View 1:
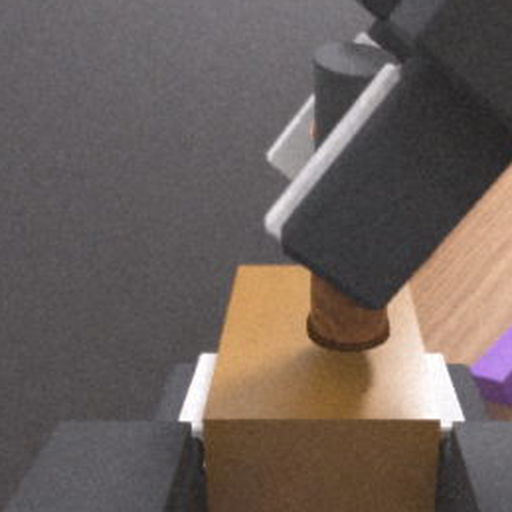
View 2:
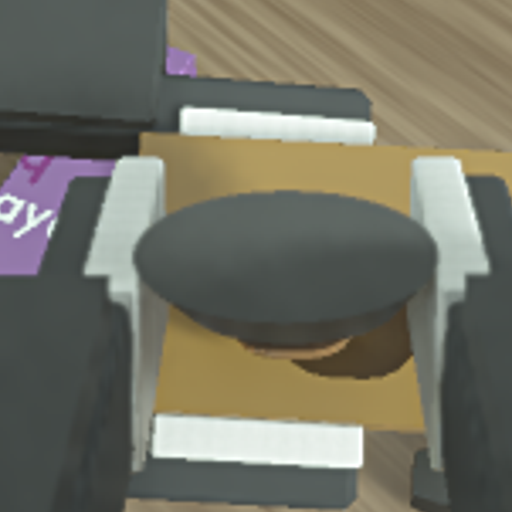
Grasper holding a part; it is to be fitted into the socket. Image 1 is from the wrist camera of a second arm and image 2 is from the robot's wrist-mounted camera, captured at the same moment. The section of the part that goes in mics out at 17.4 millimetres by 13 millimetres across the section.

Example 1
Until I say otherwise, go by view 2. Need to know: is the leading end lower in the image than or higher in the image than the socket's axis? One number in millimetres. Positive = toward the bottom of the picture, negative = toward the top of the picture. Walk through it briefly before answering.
Leading end at [293, 305], socket at [348, 316]
Gap along the axis ≈ 5.2 mm
Pushed straight in, it lands at [293, 310]
Its miss has a component of 6.0 px toward the top of the picture
Scale that way ≈ 7.86 px/mm
Offset = 6.0 / 7.86 = 0.8 mm
=> -0.8
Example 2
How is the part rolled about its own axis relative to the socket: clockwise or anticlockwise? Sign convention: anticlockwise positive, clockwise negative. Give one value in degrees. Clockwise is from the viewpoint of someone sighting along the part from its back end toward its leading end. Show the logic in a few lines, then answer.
Across its leading end, its midline runs from [228, 306] to [357, 305]
Matched to the socket, that would run from [228, 302] to [357, 309]
So it's rolled about 3° anticlockwise
=> 3
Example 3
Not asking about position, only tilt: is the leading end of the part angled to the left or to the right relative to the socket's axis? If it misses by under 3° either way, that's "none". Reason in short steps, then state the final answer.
Leading end at [293, 305]
30 mm back along its center line: [288, 275]
If it were straight, that would be at [291, 273]
The difference has a component of 2.8 px to the left
At about 9.48 px/mm, that's 2.8 / 9.48 = 0.3 mm
Its back end leans asin(0.3 / 30) = 1° that way, so its leading end points to the right
=> none
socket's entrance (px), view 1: [348, 324]
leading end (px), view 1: [347, 318]
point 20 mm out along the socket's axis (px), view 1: [349, 224]
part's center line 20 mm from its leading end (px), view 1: [350, 211]
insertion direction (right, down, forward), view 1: [0.00, 0.92, 0.39]
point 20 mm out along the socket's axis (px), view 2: [354, 298]
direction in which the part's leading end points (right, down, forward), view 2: [0.01, 0.35, 0.94]
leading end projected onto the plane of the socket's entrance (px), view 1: [347, 344]
